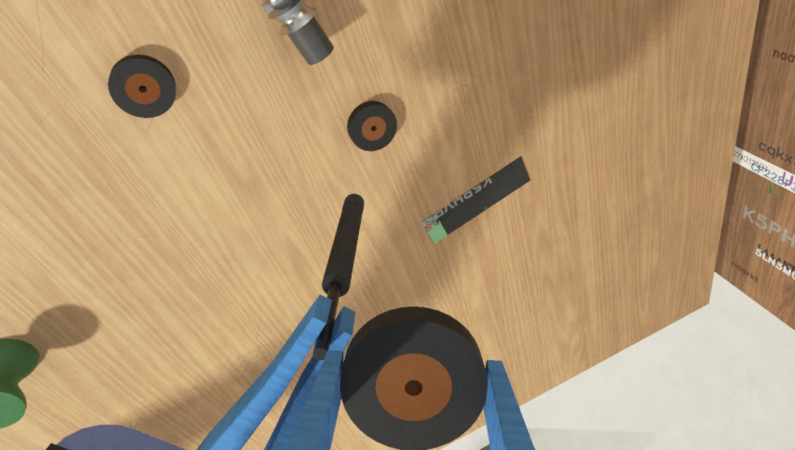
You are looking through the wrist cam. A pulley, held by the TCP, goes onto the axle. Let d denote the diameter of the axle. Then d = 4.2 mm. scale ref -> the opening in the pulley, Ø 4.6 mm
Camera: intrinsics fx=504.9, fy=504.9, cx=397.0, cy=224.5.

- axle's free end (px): [320, 354]
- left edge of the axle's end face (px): [312, 353]
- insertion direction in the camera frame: [0.00, -0.38, 0.93]
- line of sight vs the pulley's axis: 31°
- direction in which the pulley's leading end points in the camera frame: [0.01, -0.26, 0.97]
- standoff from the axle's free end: 0.42 cm
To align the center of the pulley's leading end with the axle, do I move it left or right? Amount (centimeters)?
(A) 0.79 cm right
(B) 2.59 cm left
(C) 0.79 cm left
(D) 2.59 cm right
B
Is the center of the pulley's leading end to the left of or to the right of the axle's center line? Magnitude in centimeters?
2.59 cm right
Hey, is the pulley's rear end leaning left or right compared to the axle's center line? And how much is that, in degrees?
2° left
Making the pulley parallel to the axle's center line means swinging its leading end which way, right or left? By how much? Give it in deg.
2° left
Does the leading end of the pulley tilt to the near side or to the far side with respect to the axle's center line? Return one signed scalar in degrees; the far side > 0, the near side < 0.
7
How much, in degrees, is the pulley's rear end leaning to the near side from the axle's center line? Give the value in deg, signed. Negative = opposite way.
7
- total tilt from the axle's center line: 7°
